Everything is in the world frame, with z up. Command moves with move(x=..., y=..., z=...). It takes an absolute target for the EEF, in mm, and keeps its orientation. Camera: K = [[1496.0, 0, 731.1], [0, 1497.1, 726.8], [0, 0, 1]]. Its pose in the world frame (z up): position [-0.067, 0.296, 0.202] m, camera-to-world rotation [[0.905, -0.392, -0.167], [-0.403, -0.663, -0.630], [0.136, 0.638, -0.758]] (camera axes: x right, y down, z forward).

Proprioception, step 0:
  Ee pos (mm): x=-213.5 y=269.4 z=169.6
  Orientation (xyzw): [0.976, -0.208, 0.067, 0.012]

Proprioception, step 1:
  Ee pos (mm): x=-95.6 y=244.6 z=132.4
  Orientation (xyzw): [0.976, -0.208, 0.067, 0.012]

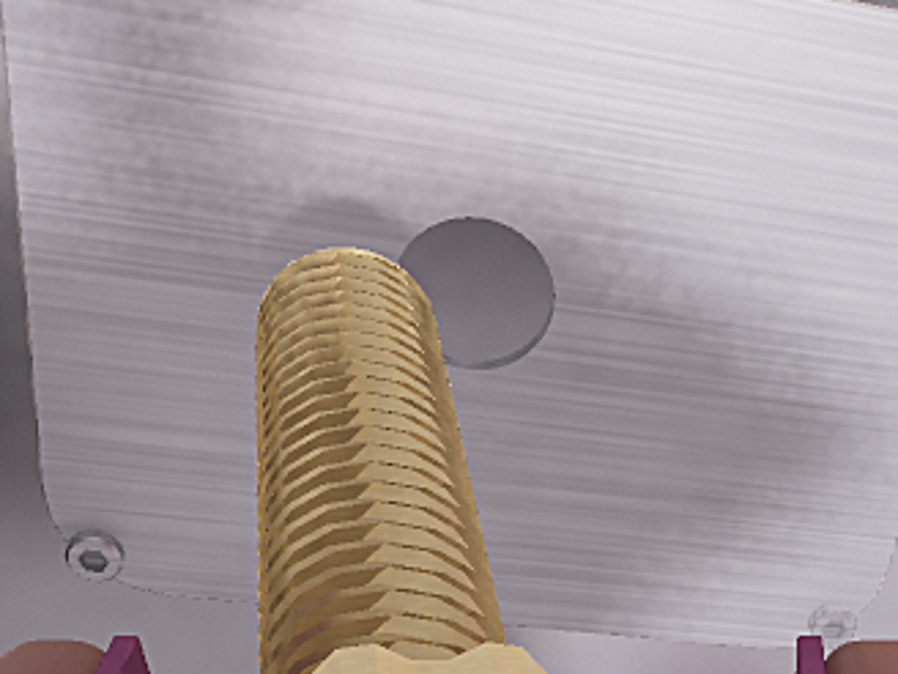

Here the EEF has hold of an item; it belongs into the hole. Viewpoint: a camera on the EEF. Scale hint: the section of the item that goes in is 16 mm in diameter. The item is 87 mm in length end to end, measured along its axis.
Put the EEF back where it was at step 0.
move(x=-213.5, y=269.4, z=169.6)
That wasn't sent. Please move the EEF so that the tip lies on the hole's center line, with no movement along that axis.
move(x=-89.3, y=232.7, z=132.4)
